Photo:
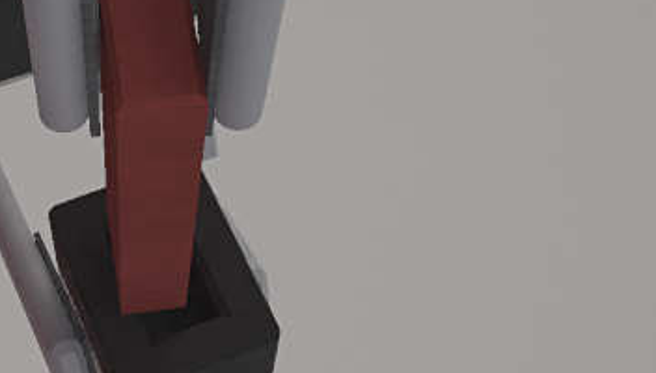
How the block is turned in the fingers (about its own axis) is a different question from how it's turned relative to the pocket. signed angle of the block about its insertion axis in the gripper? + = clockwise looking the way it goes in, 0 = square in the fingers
-6.7°

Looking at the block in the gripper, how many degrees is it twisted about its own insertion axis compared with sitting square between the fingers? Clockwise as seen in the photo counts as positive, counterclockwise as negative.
-6.7°

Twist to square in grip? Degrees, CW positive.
+6.7°

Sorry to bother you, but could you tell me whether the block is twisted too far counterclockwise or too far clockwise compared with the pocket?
Clockwise

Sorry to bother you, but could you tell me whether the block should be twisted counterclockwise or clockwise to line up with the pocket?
Counterclockwise

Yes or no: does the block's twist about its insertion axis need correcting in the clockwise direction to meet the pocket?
No

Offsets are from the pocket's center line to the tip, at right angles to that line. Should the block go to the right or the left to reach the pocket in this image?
The right

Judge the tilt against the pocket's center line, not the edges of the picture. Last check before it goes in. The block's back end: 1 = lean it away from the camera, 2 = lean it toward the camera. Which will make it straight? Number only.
1

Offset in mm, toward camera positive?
-1.4 mm

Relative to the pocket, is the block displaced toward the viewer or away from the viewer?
Away from the viewer
